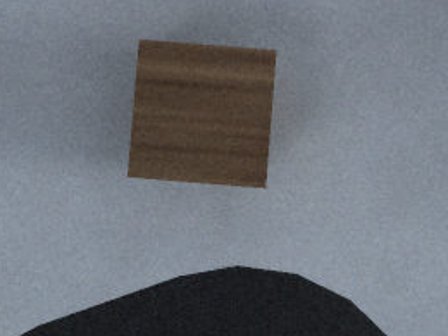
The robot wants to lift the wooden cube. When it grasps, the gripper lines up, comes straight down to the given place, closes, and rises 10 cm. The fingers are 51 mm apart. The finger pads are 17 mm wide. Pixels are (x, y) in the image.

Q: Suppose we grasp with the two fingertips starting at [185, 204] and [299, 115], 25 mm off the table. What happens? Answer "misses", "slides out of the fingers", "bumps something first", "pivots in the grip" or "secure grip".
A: slides out of the fingers
